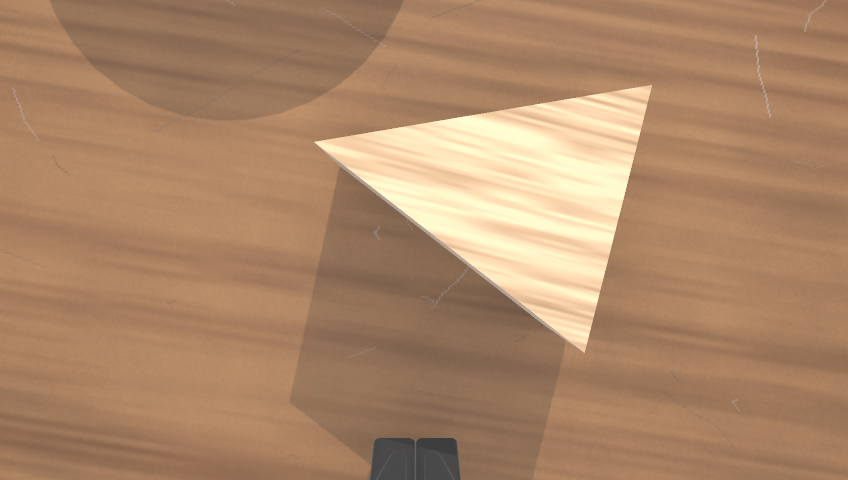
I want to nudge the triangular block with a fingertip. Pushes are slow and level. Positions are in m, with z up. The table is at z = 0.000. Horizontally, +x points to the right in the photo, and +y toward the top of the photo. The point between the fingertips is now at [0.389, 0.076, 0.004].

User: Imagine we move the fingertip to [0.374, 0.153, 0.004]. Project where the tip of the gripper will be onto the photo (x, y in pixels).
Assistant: [350, 153]

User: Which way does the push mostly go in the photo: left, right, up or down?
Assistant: up

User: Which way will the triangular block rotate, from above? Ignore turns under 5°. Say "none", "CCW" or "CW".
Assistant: CW

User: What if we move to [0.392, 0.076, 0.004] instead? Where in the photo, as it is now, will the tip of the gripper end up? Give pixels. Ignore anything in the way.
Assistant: [427, 462]
